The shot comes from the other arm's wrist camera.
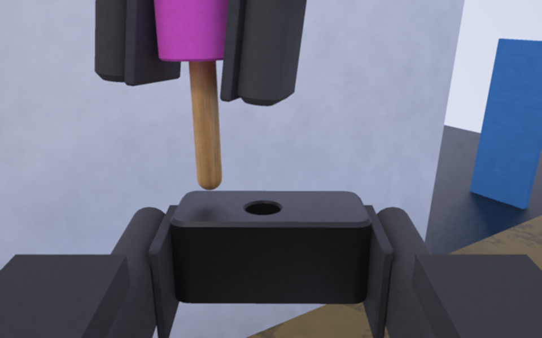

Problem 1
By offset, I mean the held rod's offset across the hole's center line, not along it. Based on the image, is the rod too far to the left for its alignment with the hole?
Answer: Yes
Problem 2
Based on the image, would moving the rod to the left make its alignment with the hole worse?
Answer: Yes
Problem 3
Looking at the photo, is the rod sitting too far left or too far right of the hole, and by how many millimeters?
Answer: Too far left, 11.6 mm
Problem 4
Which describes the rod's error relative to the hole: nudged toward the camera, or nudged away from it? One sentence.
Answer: It's nudged away from the camera.
